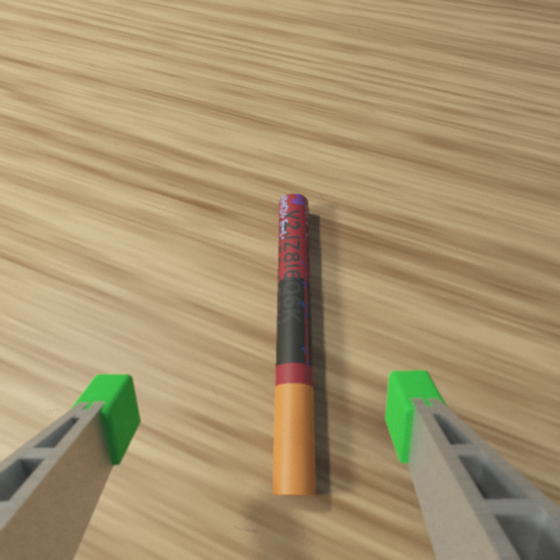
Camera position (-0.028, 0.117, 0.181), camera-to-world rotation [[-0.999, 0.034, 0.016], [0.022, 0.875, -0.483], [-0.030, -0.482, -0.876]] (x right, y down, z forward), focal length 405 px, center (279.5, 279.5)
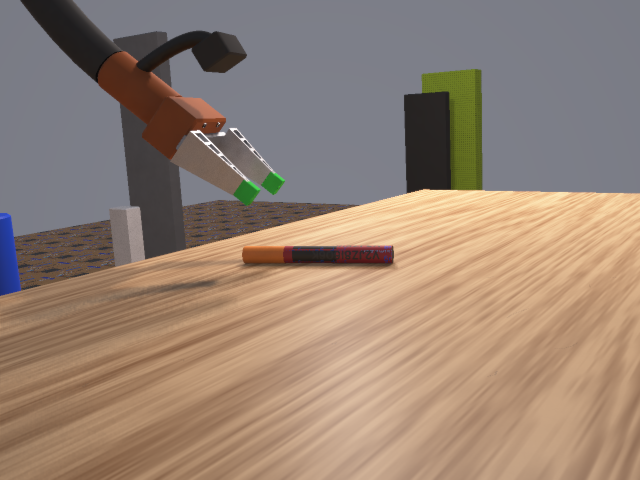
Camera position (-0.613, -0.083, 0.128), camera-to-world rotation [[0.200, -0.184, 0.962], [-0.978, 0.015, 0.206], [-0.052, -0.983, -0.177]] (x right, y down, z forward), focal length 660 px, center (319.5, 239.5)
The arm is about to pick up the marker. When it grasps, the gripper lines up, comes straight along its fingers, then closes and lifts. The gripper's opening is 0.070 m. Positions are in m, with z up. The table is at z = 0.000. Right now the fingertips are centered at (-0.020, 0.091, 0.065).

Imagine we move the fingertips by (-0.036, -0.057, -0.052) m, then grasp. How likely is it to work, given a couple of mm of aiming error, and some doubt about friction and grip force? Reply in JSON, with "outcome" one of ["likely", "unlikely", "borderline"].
{"outcome": "likely"}
